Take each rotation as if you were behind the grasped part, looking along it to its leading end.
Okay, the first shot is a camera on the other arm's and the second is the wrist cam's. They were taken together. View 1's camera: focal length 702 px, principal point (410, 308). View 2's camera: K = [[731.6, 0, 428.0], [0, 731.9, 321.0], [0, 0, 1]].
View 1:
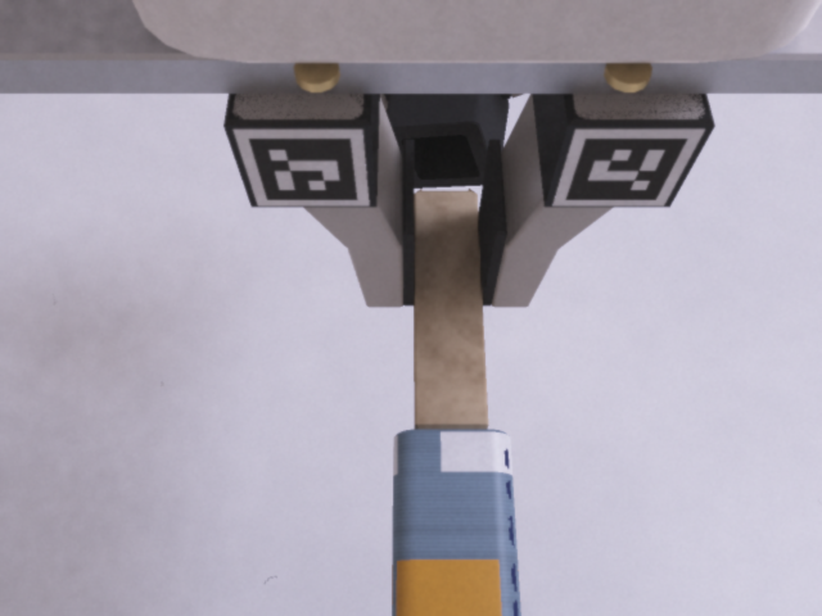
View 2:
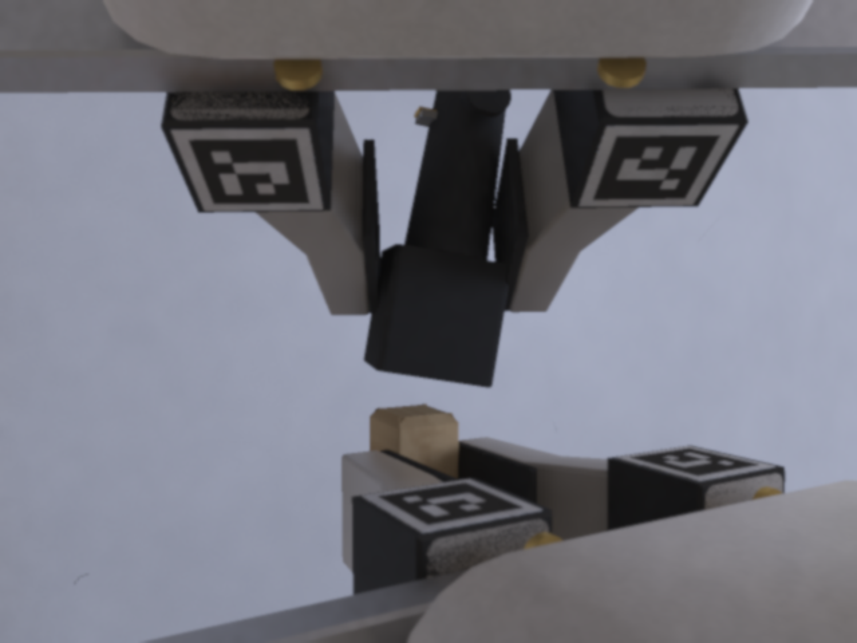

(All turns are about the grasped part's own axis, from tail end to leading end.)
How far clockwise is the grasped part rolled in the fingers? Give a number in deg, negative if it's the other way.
-9

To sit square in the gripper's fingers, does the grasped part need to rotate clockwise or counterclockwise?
clockwise
